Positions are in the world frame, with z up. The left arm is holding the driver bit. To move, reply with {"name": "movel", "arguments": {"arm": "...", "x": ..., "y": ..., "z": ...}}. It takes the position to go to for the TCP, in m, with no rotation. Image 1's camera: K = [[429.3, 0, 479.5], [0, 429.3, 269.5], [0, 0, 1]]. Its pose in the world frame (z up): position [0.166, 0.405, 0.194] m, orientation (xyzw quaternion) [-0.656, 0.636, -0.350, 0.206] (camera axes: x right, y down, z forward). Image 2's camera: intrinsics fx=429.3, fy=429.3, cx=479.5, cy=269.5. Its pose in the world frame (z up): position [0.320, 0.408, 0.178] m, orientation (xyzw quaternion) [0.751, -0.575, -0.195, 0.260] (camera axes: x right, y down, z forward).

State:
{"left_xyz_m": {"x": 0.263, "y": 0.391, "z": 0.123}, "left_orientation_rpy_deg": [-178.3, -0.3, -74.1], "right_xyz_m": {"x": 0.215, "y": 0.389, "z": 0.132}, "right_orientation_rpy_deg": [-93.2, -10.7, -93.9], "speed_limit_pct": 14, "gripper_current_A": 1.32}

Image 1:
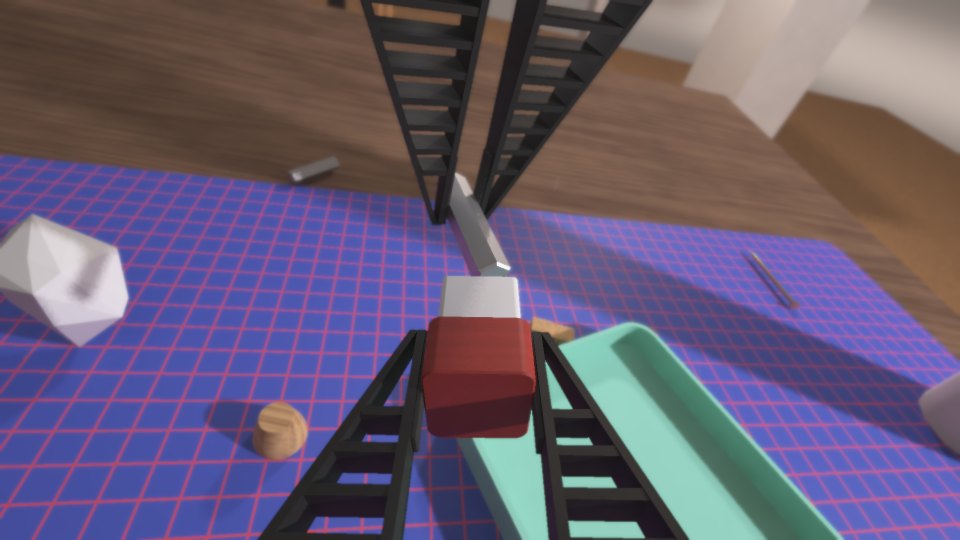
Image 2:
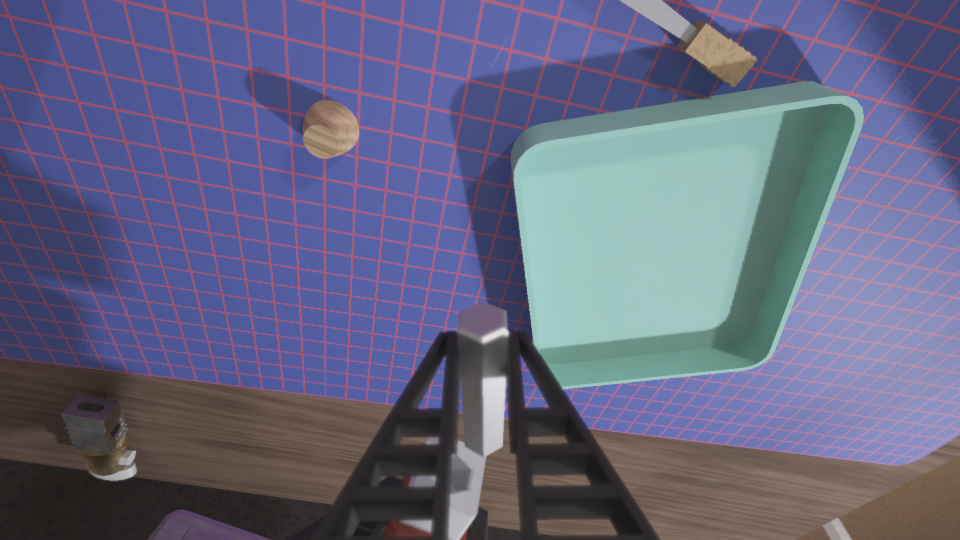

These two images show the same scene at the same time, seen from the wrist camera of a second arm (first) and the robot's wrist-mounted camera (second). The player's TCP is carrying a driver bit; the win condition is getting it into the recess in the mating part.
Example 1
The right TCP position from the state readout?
{"x": 0.215, "y": 0.389, "z": 0.132}
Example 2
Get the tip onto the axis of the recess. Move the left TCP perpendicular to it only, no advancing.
{"name": "movel", "arguments": {"arm": "left", "x": 0.263, "y": 0.394, "z": 0.125}}
